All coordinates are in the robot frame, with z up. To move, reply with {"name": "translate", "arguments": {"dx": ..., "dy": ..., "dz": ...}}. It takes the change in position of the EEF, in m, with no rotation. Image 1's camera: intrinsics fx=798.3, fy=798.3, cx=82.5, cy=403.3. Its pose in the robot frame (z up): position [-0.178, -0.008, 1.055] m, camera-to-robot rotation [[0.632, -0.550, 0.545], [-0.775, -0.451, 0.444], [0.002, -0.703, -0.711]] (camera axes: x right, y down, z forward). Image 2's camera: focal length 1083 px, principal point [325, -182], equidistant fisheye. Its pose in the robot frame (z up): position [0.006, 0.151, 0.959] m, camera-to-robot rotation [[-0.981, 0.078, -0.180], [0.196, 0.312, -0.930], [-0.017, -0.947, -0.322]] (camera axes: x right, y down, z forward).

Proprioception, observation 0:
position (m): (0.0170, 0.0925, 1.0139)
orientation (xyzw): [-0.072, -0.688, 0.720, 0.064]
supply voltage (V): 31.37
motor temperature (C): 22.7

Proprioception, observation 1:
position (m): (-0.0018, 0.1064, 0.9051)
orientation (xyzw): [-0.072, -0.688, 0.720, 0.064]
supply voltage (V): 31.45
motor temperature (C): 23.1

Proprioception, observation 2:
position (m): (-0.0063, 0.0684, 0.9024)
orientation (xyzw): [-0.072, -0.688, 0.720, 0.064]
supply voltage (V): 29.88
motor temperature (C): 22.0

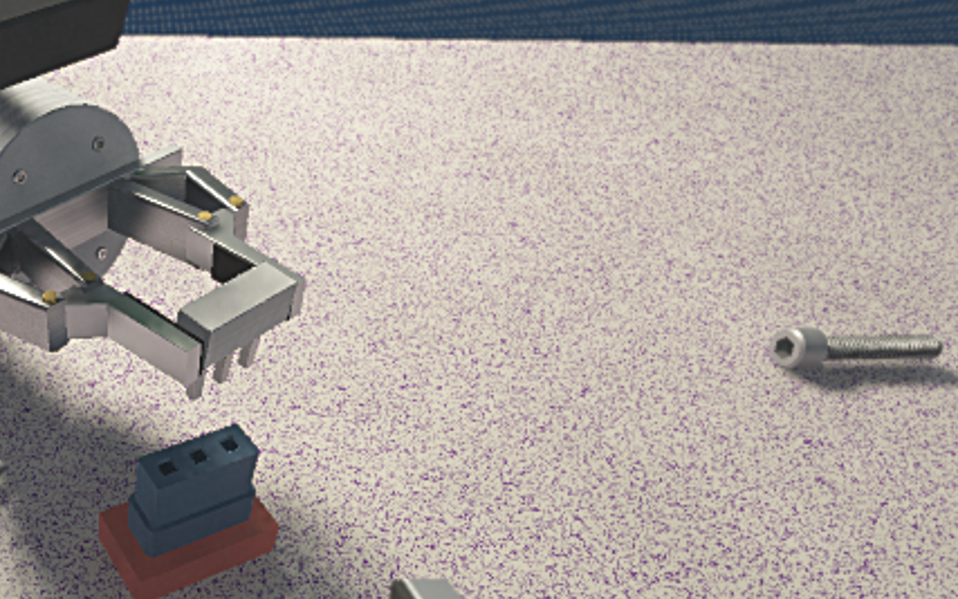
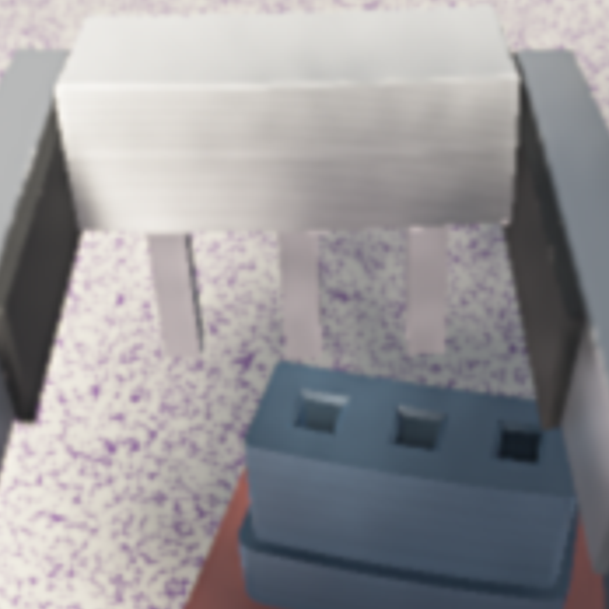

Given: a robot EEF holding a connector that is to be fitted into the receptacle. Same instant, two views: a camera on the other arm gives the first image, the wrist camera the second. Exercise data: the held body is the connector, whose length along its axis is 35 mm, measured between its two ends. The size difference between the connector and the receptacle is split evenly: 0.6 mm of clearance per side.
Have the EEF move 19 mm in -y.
{"name": "translate", "arguments": {"dx": 0.0000, "dy": -0.0190, "dz": 0.0000}}
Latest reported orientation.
[-0.072, -0.688, 0.720, 0.064]
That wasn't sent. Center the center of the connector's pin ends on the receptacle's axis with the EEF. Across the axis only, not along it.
{"name": "translate", "arguments": {"dx": -0.0135, "dy": -0.0038, "dz": 0.0000}}
